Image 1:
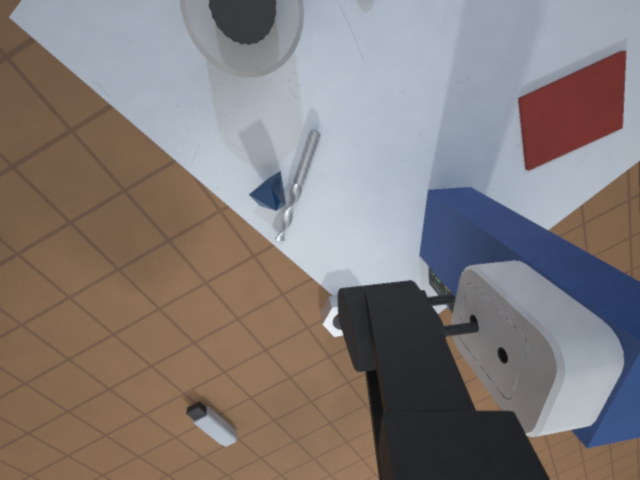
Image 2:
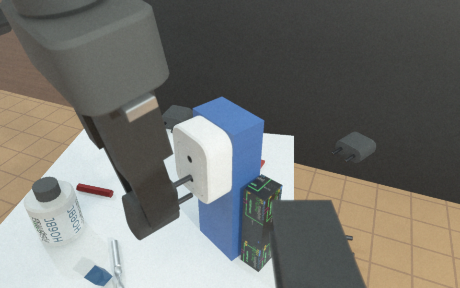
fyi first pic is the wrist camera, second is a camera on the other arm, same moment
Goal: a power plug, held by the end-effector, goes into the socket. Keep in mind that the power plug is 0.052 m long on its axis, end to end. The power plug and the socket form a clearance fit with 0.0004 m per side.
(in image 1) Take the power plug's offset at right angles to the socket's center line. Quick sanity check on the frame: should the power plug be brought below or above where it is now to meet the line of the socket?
Below

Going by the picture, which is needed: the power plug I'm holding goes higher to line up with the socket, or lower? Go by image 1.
lower

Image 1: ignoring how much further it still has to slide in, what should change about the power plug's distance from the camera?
make it closer

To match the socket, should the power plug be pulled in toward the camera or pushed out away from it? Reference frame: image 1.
Pulled in
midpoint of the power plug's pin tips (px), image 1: (464, 312)
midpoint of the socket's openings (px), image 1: (487, 337)
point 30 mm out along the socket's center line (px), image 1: (414, 348)
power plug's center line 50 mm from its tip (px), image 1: (351, 326)
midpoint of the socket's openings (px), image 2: (190, 169)
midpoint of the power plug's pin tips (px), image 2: (191, 185)
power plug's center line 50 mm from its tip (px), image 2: (133, 217)
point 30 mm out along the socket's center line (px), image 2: (155, 186)
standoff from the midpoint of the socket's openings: 0.1 mm
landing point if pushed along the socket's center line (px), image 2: (191, 185)
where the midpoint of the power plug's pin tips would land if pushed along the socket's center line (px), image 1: (464, 311)
